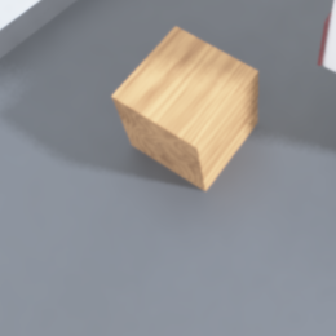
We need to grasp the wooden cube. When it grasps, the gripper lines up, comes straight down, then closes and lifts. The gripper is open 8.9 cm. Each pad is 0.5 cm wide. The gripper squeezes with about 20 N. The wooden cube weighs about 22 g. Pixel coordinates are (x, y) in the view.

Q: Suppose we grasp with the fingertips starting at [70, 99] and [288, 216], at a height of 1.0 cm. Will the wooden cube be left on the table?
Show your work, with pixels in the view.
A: Way in: clear.
The fingers overlap it by 2.3 cm from their tips.
Width at the pads: 3.2 cm
Once gripped, the pads press on it head-on.
Weight: about 22 g
Center of mass: [190, 110], 1.6 cm horizontally from the middle of where it's gripped
The pads can hold that.
Answer: No
